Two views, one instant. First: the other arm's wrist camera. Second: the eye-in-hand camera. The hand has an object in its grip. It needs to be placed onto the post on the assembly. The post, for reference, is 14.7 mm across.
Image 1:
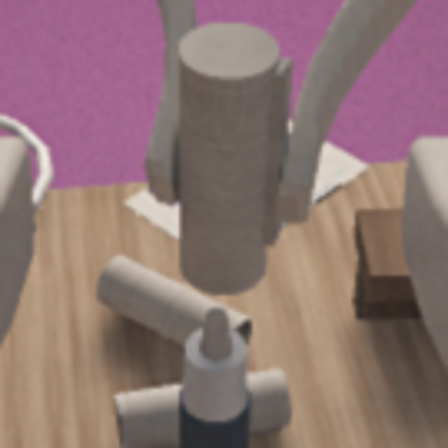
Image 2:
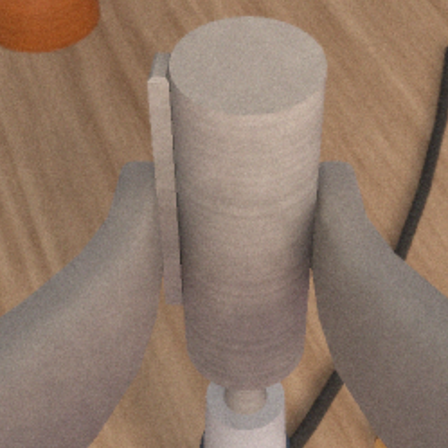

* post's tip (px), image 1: (217, 314)
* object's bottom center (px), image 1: (222, 266)
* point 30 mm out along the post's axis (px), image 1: (219, 205)
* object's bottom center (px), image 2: (245, 341)
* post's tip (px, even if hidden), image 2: (245, 360)
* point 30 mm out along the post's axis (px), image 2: (247, 235)
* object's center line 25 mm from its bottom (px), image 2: (246, 230)
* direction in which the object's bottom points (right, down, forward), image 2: [0.00, 0.68, 0.73]
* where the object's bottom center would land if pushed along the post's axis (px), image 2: (245, 380)
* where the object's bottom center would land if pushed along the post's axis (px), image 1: (221, 301)

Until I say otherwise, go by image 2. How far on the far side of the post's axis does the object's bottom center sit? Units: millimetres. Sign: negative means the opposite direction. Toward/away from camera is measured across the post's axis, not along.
-3.9

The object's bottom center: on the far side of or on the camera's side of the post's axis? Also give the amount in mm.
3.9 mm to the camera's side

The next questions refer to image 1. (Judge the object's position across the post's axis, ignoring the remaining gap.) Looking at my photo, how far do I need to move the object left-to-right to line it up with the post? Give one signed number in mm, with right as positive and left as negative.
-0.9 mm

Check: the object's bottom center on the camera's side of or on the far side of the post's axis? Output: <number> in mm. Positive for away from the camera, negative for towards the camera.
3.8

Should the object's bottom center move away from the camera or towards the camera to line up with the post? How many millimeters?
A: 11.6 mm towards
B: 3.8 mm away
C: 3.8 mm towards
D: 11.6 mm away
C
